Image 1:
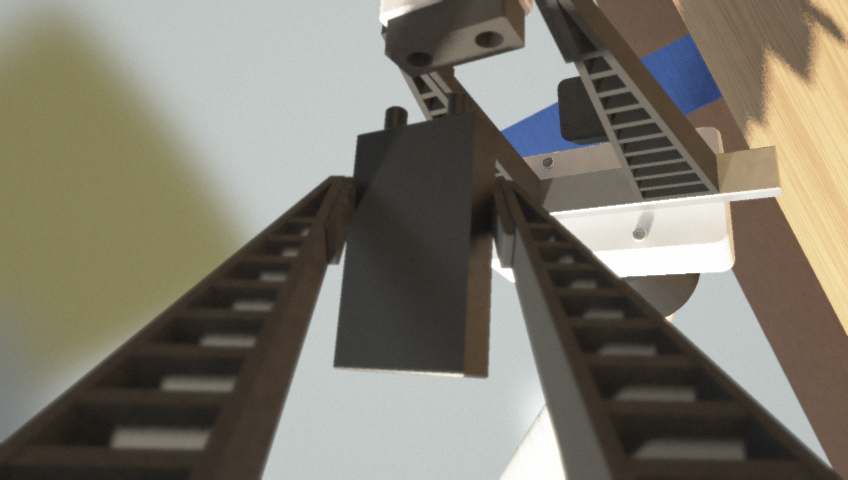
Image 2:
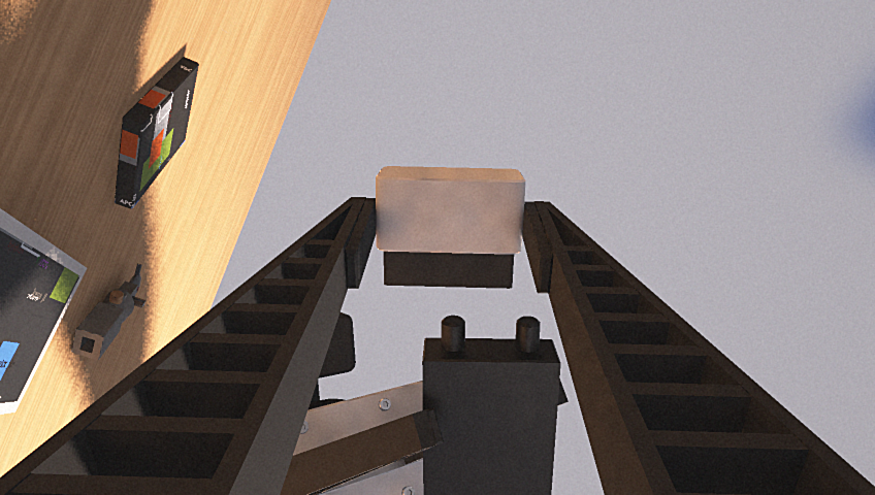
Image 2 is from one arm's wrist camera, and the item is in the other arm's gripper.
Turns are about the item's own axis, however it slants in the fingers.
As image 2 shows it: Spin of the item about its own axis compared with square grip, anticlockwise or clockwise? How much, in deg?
31 degrees clockwise
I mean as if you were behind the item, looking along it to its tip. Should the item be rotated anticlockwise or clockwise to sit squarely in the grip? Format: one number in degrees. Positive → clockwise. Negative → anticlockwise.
31
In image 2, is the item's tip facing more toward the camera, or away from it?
toward
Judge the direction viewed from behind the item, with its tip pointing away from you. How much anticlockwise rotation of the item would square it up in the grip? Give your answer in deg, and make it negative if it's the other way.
-31
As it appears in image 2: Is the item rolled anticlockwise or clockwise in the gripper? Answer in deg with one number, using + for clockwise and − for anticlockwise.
31
